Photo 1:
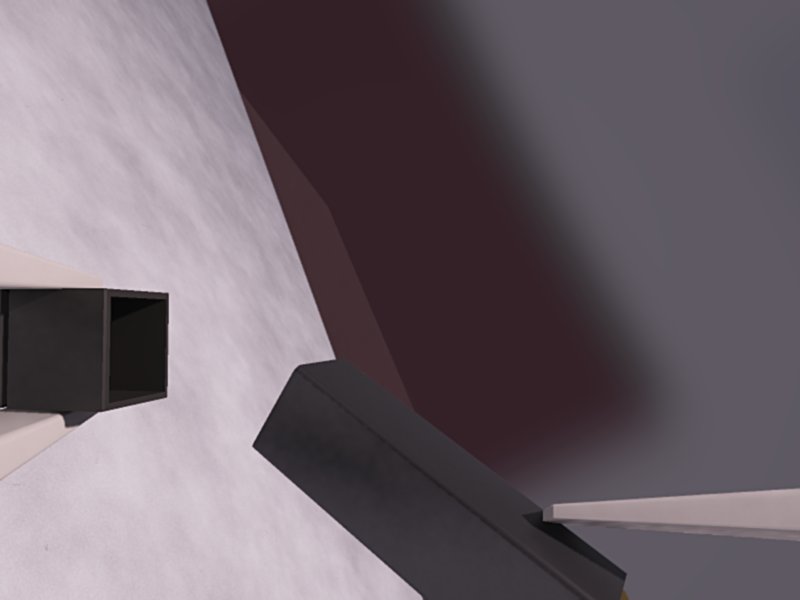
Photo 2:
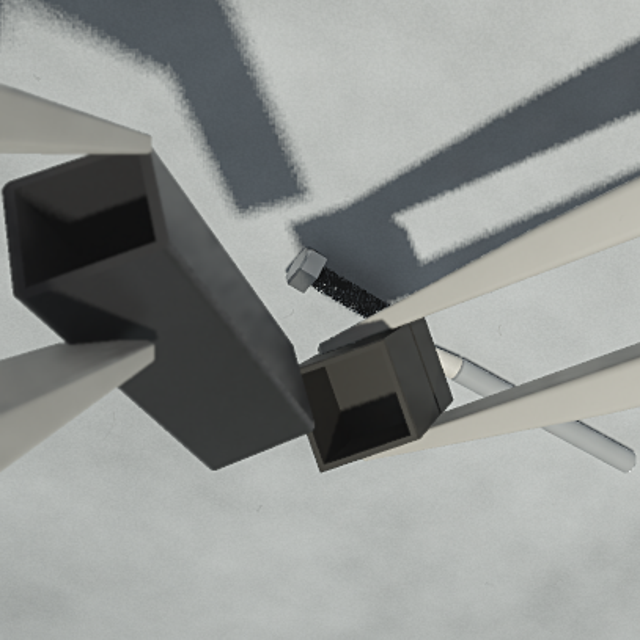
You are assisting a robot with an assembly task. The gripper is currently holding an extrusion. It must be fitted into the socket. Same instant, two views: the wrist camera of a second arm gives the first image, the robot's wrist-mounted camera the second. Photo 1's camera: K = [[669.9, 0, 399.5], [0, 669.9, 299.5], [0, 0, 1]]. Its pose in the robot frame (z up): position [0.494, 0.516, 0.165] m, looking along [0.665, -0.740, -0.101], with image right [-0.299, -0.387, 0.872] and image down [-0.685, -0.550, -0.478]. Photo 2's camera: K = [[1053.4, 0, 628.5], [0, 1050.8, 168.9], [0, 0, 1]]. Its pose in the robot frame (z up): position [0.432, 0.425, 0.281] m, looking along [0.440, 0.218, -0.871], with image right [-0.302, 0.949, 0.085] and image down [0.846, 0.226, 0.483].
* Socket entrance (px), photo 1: (139, 347)
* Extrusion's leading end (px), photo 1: (300, 400)
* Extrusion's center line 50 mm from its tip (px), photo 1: (499, 563)
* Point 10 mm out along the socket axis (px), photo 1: (184, 348)
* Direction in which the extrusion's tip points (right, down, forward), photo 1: [-0.77, -0.54, 0.35]
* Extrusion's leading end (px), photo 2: (252, 404)
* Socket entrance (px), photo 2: (351, 406)
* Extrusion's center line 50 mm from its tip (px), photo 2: (141, 279)
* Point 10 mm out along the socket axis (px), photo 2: (337, 417)
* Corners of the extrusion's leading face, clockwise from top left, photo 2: (189, 379), (291, 339), (316, 430), (209, 473)
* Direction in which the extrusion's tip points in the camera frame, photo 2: [0.03, 0.56, 0.83]
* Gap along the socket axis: 33.1 mm
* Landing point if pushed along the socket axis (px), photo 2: (311, 368)
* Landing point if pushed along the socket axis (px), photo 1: (153, 396)

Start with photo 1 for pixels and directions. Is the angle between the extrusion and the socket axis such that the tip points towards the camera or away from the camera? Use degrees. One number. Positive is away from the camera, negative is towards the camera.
9

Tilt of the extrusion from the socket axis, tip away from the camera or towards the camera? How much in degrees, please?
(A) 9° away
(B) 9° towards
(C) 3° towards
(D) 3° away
A

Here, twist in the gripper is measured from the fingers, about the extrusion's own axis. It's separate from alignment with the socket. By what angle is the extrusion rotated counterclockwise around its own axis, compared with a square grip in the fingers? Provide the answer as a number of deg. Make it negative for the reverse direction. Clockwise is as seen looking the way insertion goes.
24

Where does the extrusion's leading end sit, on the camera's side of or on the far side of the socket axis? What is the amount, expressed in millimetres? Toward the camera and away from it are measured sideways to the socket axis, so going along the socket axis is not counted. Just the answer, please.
Far side, 6.7 mm

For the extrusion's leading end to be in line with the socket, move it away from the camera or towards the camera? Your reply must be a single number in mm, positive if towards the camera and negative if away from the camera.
6.7

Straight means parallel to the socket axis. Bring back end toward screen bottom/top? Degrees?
Toward screen top, 34°

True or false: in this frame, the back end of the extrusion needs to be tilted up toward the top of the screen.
True

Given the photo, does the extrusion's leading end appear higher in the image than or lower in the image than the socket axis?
Lower

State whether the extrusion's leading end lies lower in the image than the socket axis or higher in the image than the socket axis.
Lower

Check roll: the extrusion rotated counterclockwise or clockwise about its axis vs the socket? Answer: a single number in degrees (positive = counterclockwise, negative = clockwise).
5

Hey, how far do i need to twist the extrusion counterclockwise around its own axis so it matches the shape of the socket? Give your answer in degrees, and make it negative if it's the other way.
-5
